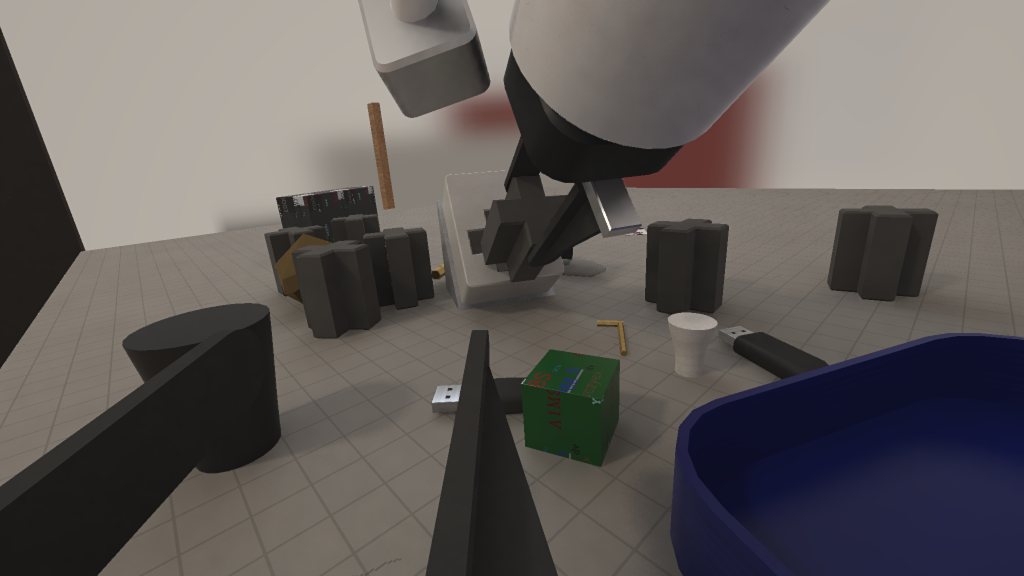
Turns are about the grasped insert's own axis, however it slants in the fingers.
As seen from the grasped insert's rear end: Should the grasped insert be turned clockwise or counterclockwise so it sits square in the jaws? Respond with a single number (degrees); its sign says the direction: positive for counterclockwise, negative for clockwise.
+4.1
